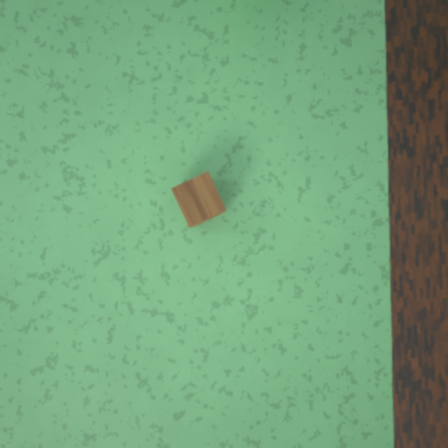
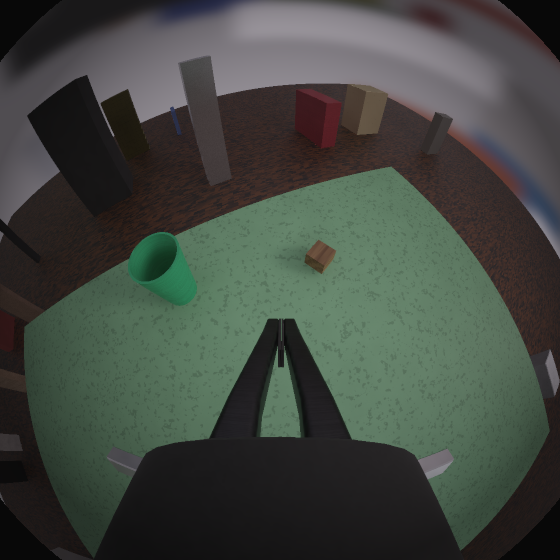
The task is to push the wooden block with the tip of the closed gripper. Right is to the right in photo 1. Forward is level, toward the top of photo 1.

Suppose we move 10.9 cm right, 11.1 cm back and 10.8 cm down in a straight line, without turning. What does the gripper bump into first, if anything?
The wooden block
